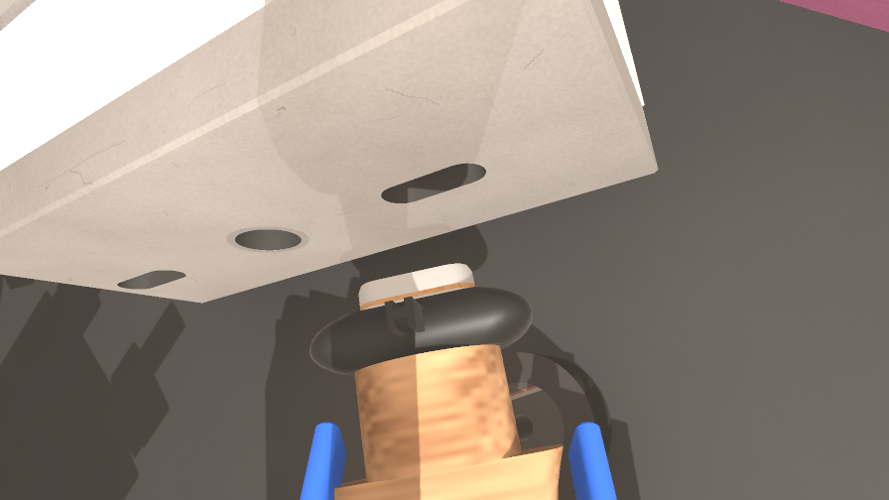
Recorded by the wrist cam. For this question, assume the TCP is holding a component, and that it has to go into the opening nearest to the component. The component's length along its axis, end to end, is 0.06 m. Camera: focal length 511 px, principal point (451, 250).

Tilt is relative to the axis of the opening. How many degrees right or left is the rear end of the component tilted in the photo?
4.0° right.

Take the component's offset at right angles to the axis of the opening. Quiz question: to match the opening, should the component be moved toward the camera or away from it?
Away from it

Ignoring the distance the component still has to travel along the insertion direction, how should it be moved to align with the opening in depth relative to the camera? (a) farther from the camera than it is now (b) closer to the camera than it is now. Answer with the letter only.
a

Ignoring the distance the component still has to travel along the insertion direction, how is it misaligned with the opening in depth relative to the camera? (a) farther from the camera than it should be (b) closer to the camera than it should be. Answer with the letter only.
b

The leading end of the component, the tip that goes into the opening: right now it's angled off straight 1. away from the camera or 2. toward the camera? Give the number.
1

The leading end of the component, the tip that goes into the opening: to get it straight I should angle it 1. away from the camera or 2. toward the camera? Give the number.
2

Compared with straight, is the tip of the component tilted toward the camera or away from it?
The tip is tilted 2.0° away from the camera.

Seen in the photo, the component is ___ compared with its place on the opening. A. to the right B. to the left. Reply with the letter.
B
